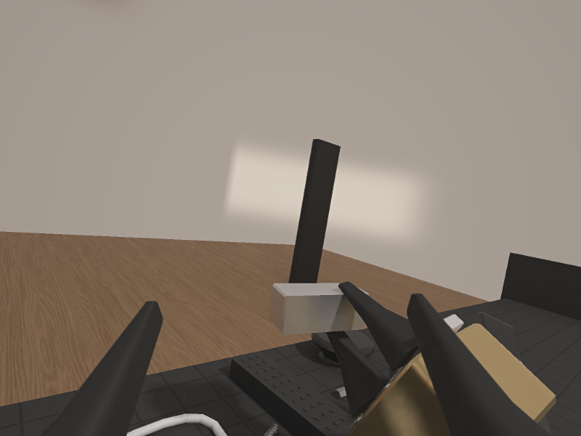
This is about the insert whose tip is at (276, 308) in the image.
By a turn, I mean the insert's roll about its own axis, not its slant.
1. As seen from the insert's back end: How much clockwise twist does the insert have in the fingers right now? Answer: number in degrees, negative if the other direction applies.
31

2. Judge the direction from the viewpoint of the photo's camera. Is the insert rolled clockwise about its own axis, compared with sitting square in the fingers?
No

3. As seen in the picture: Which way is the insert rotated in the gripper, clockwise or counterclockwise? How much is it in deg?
31° counterclockwise
